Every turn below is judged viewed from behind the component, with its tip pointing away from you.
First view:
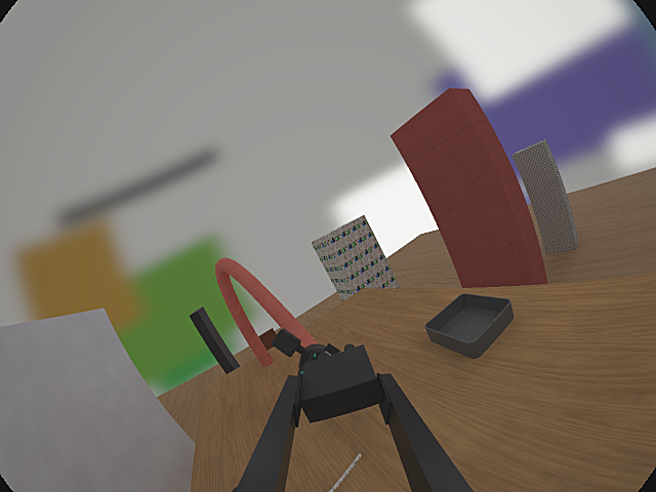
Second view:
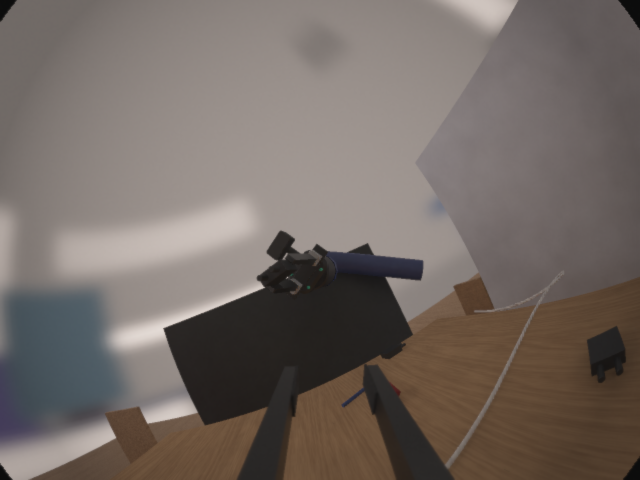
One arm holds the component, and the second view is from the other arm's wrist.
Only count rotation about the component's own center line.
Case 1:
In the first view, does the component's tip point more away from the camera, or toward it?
Away

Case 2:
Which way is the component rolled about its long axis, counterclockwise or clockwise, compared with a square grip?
Counterclockwise
